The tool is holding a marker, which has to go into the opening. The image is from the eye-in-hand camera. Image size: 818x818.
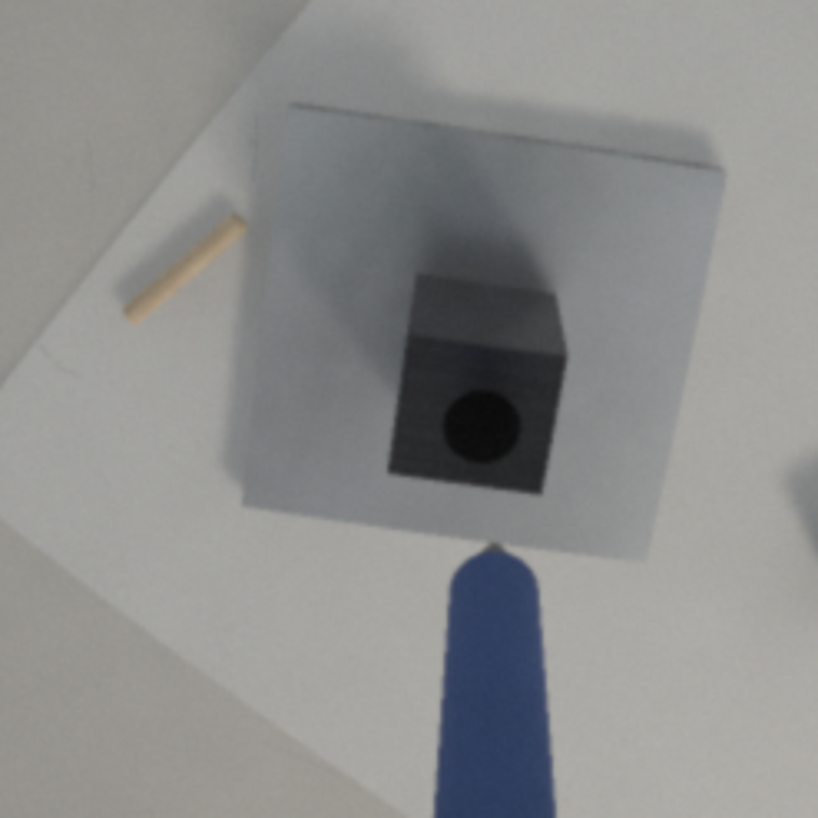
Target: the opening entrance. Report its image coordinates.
(481, 427)
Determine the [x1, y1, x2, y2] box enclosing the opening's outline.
[442, 390, 521, 463]
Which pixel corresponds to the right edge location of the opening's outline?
(521, 426)
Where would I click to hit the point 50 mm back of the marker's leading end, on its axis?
(494, 668)
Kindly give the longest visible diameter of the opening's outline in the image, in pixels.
79 px
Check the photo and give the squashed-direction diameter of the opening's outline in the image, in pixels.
73 px
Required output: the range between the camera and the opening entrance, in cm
27.9 cm
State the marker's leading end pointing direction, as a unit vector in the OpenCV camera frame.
[0.03, -0.18, 0.98]
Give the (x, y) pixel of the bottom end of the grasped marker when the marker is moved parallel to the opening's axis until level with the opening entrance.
(492, 483)
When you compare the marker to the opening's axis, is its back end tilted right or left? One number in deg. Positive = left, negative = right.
1
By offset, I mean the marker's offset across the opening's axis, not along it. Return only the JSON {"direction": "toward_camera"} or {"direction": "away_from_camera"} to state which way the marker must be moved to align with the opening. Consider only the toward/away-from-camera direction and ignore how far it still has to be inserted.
{"direction": "toward_camera"}
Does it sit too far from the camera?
Yes.
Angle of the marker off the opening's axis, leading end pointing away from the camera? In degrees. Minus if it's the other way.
5
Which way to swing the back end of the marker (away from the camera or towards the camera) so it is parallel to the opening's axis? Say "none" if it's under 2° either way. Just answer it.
away
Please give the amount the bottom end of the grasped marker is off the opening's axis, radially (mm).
12.3 mm
